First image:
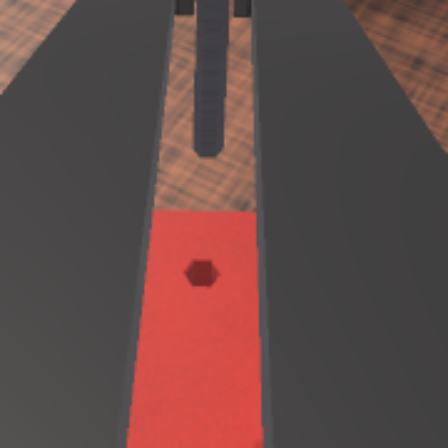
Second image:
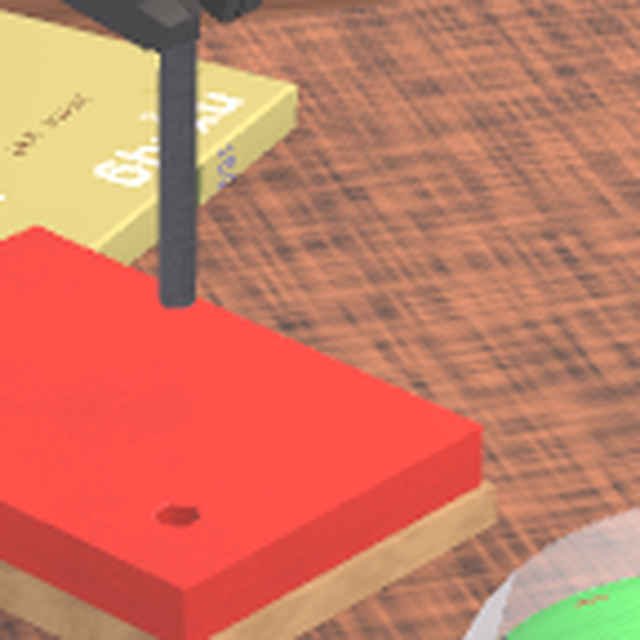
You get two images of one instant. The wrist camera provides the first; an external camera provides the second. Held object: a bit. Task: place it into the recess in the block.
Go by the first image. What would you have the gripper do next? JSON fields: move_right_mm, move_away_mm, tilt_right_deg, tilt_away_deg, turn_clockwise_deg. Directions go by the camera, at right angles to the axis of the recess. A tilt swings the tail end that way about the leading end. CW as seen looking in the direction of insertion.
{"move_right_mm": 0.0, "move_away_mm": 0.2, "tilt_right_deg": 0, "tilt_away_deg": 0, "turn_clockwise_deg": 0}
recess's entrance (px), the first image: (202, 272)
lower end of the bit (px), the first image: (207, 149)
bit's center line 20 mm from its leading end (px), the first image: (212, 36)
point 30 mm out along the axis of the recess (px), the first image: (208, 123)
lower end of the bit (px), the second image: (176, 302)
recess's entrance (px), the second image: (177, 513)
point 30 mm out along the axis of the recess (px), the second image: (178, 263)
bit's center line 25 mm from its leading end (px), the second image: (178, 85)
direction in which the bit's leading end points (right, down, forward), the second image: [-0.04, 0.89, 0.45]
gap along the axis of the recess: 25 mm
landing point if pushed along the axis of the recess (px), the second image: (175, 513)
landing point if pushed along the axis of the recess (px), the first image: (202, 274)
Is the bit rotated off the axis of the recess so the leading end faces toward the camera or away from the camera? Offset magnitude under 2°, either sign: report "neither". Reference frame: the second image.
neither
